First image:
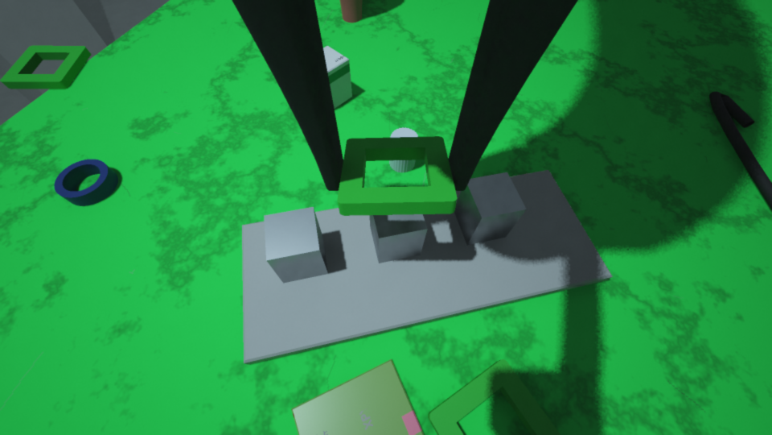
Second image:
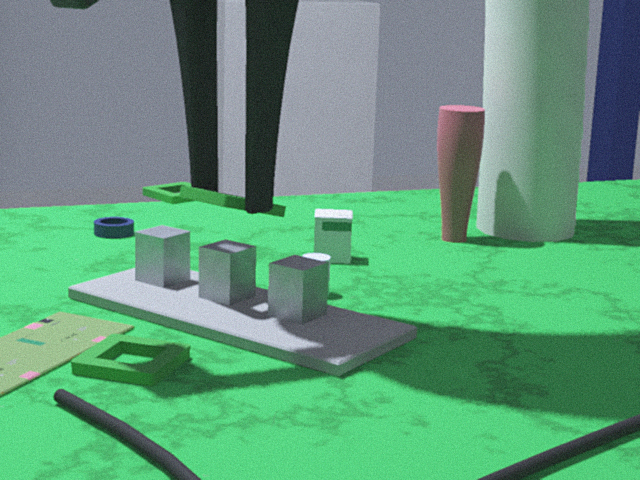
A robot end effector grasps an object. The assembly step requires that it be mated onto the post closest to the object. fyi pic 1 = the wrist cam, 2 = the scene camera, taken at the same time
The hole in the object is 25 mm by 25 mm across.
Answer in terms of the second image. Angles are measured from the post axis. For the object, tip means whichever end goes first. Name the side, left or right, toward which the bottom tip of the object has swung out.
left
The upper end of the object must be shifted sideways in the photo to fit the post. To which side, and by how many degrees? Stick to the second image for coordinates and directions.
Left, 10°
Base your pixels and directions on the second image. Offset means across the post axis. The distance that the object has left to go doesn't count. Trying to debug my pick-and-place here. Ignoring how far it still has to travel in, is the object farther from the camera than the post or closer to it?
Farther
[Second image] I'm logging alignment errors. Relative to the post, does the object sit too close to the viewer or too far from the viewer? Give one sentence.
It sits too far from the viewer.
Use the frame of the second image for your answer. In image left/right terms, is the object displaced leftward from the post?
No
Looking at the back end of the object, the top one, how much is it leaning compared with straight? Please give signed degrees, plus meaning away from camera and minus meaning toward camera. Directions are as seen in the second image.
+11°
